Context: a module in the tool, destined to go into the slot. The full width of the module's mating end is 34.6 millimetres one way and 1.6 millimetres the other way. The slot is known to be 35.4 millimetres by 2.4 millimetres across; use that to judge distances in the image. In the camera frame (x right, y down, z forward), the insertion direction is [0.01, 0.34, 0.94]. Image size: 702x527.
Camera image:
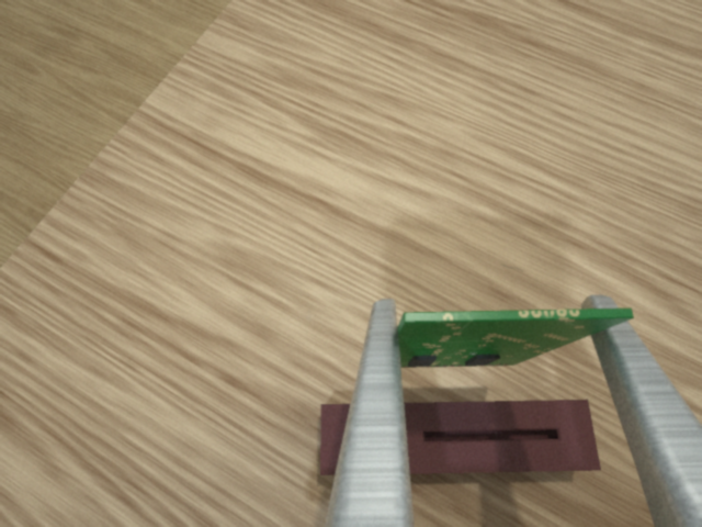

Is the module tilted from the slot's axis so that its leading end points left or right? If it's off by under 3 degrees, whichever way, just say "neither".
neither
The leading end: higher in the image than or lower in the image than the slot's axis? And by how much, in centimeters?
1.80 cm higher
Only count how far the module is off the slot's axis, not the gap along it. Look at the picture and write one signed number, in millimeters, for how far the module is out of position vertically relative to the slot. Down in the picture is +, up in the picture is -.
-18.0 mm
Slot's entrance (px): [491, 435]
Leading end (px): [447, 363]
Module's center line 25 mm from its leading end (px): [469, 348]
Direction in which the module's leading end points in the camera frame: [0.01, 0.34, 0.94]
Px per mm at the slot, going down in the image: 4.1
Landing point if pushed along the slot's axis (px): [444, 366]
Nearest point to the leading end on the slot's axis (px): [496, 435]
